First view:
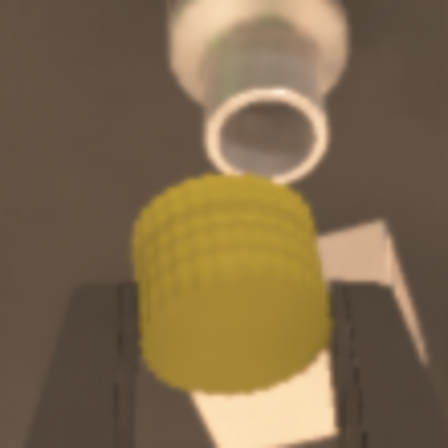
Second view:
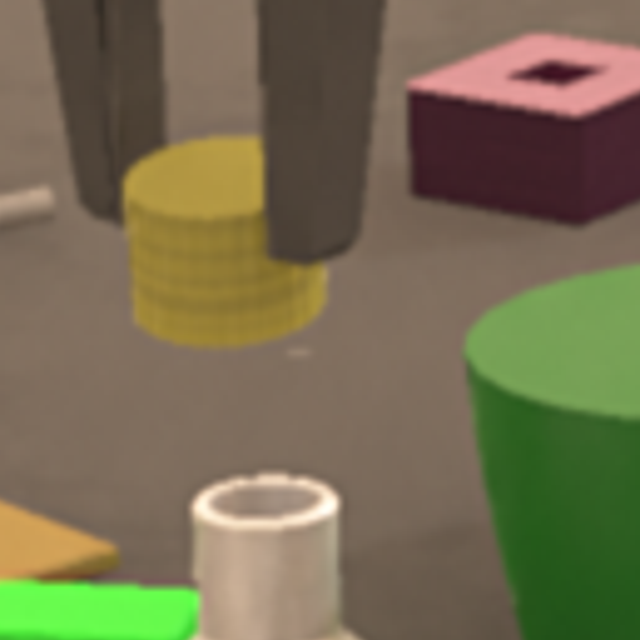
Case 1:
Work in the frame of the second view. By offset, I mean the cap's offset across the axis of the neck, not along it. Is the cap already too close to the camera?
No

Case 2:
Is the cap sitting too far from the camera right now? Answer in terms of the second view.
Yes

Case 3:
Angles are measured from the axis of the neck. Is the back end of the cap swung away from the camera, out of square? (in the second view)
No

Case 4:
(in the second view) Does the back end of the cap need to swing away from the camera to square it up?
Yes

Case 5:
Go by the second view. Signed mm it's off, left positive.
2.9 mm
